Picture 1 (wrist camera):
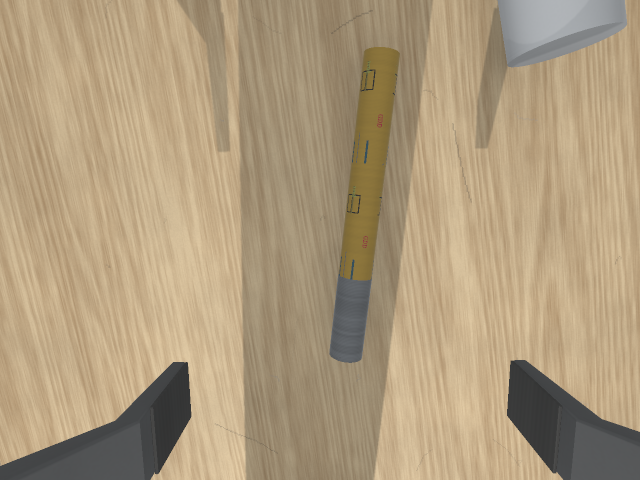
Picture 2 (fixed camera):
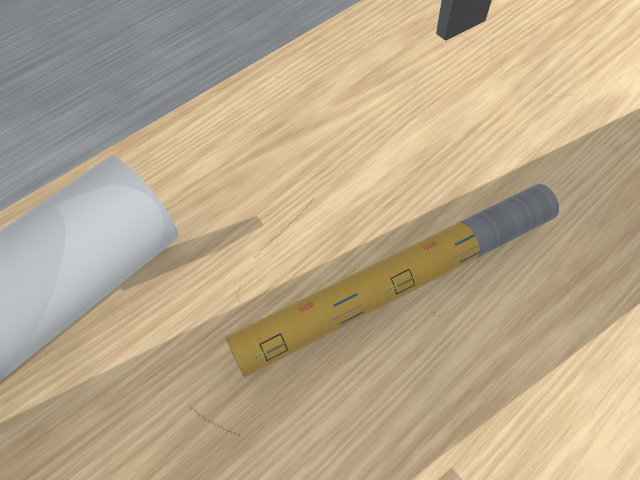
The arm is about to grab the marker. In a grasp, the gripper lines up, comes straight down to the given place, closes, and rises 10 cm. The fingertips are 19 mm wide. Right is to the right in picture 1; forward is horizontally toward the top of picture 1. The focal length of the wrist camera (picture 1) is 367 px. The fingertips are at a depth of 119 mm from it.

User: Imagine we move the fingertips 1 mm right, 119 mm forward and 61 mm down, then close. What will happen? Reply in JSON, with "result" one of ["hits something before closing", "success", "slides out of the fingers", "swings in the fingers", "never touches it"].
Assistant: {"result": "success"}

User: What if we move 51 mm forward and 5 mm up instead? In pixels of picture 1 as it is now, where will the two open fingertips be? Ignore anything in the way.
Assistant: [174, 236] and [529, 232]

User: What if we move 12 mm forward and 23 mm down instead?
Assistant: [210, 328] and [480, 326]

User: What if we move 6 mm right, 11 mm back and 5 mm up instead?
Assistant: [204, 430] and [531, 429]

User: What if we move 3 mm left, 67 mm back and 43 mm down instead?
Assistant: [225, 471] and [445, 471]

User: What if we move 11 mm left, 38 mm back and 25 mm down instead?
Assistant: [190, 443] and [444, 442]

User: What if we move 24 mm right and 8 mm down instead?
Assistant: [268, 378] and [569, 376]

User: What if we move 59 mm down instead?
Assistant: [233, 323] and [447, 321]
